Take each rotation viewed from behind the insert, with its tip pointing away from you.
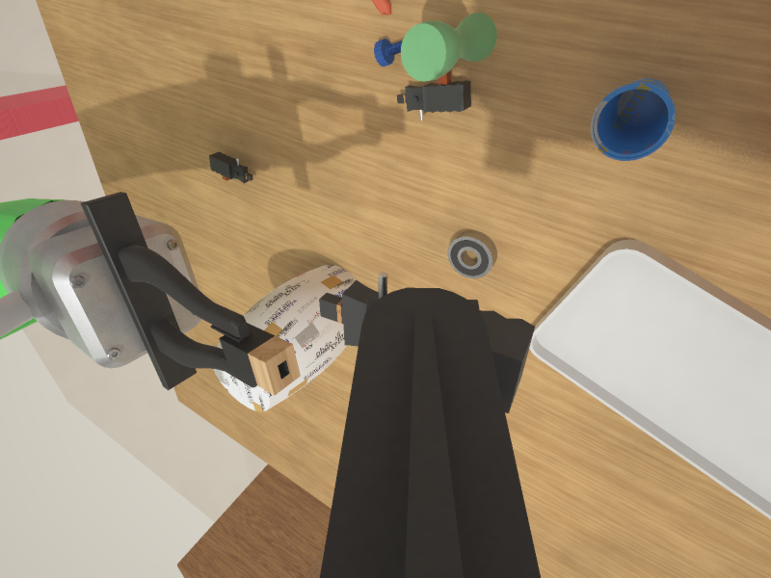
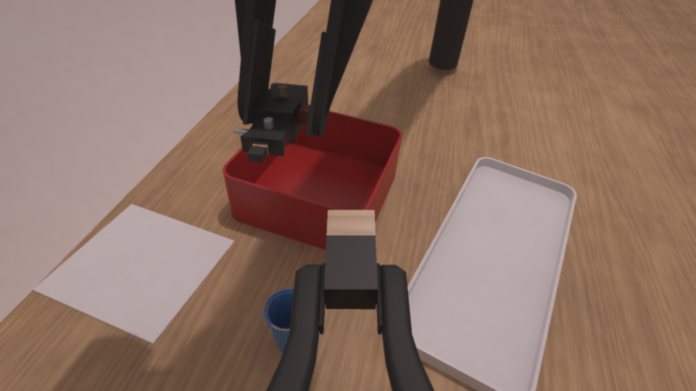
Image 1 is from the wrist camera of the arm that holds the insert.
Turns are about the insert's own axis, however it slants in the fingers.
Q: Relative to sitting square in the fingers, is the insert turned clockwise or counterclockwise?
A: Clockwise
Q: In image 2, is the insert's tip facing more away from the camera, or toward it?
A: Toward
